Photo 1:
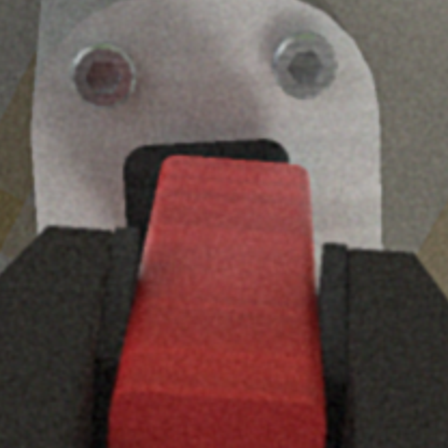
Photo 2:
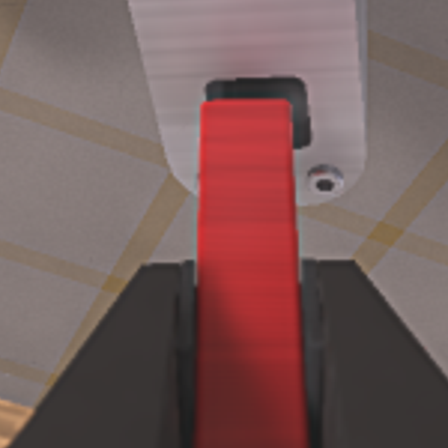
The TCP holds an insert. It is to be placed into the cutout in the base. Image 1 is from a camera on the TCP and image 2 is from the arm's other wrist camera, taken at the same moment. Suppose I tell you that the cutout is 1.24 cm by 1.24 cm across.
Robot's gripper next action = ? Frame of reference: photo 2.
Tilt the insert's tail end 5° to the left, pivoting on its tip. Roll it 6° anticlockwise, as seen from its tail end. Move the insert 1 mm to the right. Then push it straight in.
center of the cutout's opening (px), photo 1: [209, 223]
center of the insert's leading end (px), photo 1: [231, 232]
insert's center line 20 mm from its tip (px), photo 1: [225, 312]
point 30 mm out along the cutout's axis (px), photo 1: [237, 343]
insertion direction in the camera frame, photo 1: [-0.09, -0.33, 0.94]
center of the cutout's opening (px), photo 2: [259, 115]
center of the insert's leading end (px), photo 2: [245, 133]
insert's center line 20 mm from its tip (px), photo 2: [248, 258]
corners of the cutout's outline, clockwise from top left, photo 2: [202, 79], [305, 75], [313, 148], [216, 151]
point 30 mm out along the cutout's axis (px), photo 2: [241, 309]
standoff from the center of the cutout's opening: 3 mm
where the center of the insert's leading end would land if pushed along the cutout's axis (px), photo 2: [247, 115]
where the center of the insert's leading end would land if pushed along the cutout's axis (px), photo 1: [228, 222]
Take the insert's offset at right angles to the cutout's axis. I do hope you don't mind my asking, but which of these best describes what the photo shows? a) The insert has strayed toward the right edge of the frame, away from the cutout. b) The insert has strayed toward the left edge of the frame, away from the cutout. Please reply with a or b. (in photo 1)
a
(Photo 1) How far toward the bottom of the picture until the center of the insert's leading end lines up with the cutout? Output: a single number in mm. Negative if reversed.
0
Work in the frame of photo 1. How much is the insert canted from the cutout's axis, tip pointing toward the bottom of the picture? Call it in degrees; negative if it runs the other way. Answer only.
0
